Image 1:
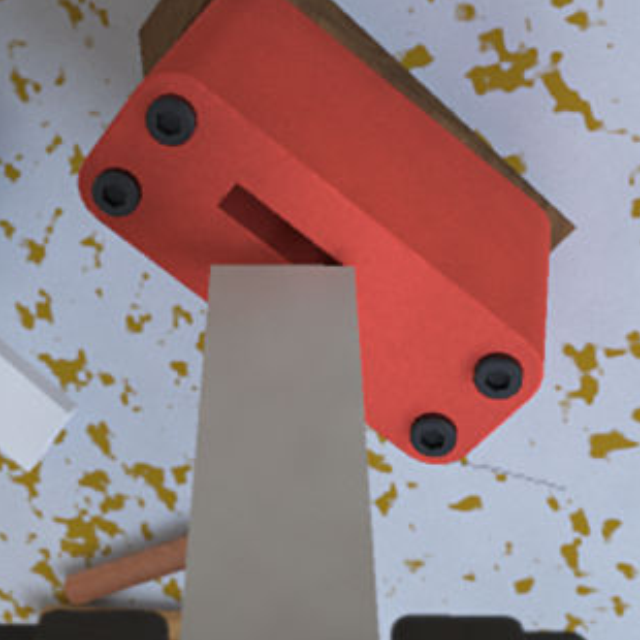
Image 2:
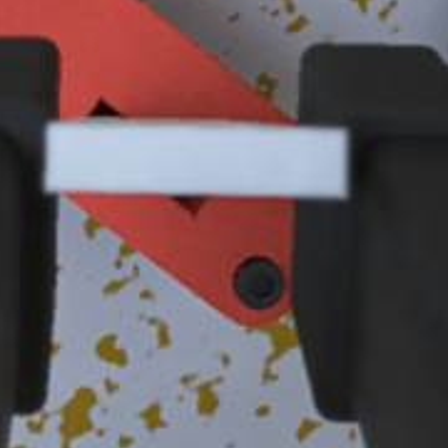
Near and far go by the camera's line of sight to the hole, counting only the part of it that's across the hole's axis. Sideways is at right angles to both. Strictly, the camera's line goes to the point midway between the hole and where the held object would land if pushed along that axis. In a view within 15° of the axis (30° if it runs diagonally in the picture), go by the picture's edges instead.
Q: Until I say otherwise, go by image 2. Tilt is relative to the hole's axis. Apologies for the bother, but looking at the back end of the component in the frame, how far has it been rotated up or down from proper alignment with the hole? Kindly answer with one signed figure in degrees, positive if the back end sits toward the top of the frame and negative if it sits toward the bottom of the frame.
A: +8°

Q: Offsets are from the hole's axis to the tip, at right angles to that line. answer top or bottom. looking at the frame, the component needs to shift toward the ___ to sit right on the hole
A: bottom

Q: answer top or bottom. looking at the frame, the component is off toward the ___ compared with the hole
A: top

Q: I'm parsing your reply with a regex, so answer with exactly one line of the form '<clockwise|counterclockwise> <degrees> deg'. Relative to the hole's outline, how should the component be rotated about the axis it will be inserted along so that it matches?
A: clockwise 36 deg

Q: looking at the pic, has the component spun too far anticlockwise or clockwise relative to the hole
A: anticlockwise

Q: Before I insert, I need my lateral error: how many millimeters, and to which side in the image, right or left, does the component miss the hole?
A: 0.7 mm, left

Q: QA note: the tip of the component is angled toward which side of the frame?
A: Right
